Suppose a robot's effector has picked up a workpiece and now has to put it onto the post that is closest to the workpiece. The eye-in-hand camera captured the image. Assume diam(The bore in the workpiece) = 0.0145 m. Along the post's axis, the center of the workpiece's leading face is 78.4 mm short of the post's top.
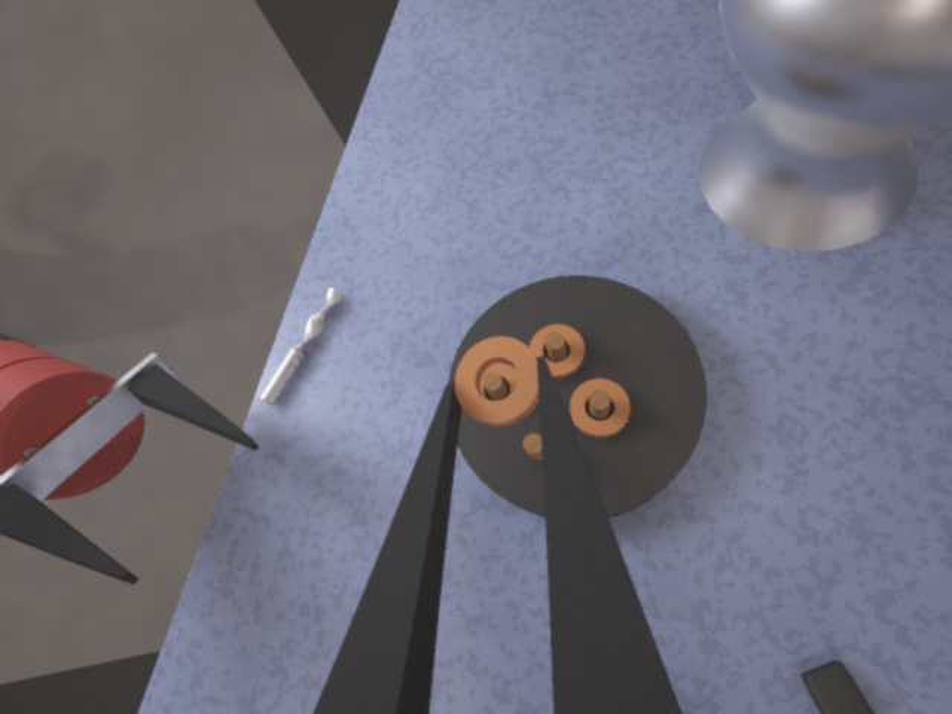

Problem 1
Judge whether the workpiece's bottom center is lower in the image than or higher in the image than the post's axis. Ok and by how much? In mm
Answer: higher, 4 mm

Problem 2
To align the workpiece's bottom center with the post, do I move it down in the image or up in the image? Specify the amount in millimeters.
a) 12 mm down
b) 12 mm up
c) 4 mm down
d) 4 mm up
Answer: c
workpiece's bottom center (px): [501, 382]
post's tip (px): [533, 443]
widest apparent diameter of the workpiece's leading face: 87 px
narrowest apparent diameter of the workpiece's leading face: 80 px
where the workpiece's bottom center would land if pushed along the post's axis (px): [531, 435]
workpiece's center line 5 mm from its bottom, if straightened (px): [498, 377]
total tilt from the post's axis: 8 deg
